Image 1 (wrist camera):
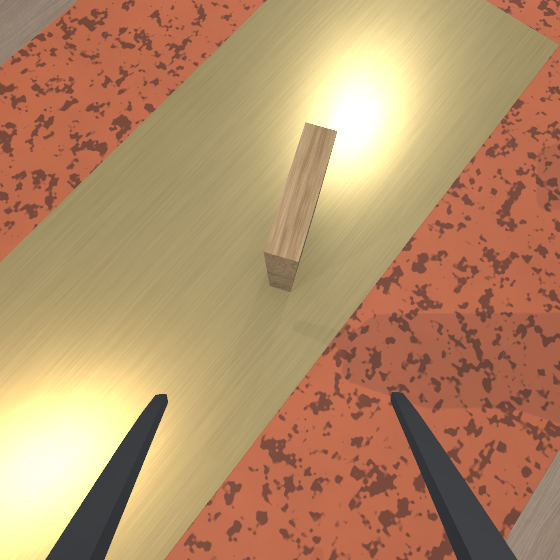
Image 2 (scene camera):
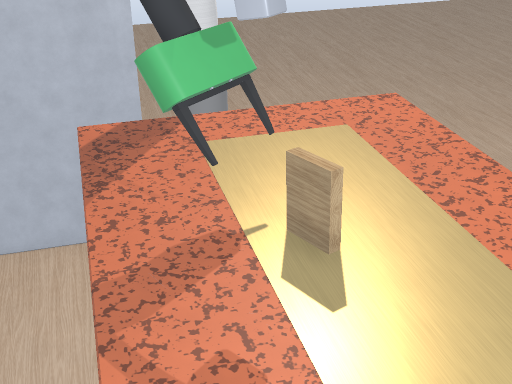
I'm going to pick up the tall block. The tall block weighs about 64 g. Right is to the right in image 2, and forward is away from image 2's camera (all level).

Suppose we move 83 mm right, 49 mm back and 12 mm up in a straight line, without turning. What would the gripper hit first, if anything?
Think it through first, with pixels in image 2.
Path of the gripper's tip: [245, 148] to [324, 154]
Height above the table: 80 mm to 92 mm
Nothing is in the way.
Answer: Nothing
